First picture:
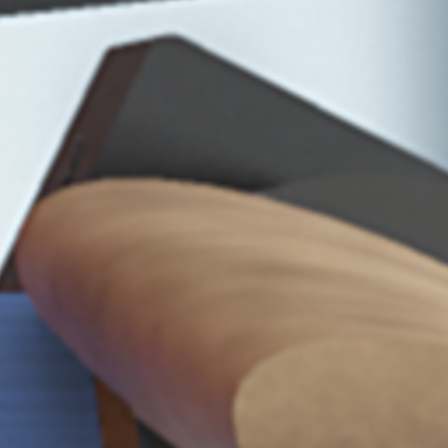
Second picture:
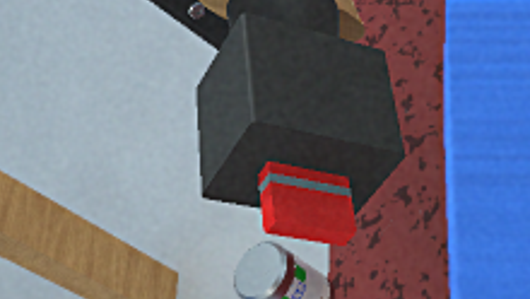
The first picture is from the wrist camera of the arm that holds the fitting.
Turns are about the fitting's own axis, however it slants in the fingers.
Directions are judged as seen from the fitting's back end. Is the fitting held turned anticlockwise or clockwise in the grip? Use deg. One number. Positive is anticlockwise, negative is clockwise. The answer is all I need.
-26
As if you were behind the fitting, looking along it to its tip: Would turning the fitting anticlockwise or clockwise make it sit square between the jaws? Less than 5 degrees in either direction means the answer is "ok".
anticlockwise
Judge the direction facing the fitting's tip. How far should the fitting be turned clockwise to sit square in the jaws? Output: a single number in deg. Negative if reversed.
26
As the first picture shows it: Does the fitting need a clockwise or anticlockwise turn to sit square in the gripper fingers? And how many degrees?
26 degrees anticlockwise
